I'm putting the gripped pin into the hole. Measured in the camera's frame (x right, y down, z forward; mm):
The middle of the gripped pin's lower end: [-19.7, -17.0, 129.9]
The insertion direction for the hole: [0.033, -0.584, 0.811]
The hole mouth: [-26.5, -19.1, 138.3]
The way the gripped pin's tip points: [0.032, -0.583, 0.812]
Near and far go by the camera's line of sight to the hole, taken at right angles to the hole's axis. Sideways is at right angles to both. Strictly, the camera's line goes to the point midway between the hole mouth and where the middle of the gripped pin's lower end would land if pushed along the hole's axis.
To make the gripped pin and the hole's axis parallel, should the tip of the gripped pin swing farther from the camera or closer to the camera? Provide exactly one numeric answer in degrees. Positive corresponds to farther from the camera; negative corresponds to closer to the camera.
0
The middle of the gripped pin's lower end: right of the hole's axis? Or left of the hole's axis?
Right
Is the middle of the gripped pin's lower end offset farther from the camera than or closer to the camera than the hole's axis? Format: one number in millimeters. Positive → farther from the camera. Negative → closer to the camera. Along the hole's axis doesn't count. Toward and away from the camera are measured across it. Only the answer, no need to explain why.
-5.7
